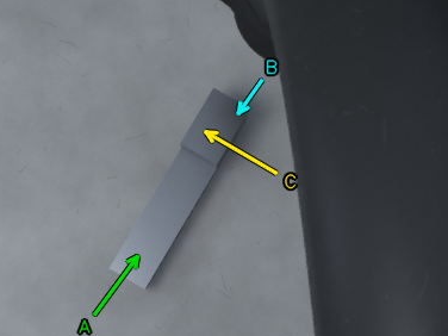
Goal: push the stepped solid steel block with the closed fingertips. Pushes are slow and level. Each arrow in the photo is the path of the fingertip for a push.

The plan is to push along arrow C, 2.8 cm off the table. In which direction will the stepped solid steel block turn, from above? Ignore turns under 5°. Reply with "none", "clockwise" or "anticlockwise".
anticlockwise

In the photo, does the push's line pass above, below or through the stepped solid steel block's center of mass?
Above it

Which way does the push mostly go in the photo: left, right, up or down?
left

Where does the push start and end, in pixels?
From (275, 172) to (206, 132)
